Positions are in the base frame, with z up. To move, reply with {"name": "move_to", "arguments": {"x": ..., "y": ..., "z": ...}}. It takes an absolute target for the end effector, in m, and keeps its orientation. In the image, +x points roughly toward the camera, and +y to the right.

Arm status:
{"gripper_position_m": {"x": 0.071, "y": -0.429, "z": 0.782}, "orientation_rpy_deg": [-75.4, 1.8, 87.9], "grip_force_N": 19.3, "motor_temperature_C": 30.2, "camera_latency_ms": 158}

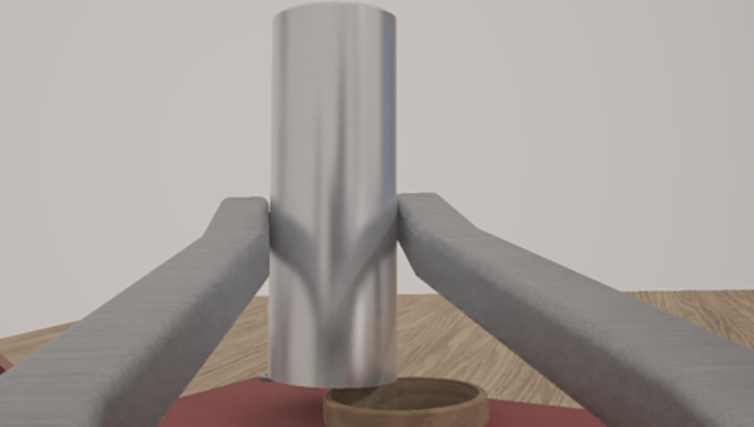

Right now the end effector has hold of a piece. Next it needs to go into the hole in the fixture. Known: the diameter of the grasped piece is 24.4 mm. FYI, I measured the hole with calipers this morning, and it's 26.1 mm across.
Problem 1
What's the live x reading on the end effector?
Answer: 0.071

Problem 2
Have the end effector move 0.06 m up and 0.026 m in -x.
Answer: {"name": "move_to", "arguments": {"x": 0.045, "y": -0.429, "z": 0.842}}

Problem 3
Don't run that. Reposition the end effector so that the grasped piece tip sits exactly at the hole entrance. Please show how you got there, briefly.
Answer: Now at {"x": 0.071, "y": -0.429, "z": 0.782}
Move by {"x": 0.011, "y": 0.012, "z": -0.002}
x: 0.071 + 0.011 = 0.082
y: -0.429 + 0.012 = -0.417
z: 0.782 - 0.002 = 0.780
So: {"name": "move_to", "arguments": {"x": 0.082, "y": -0.417, "z": 0.780}}

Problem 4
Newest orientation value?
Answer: [-75.4, 1.8, 87.9]
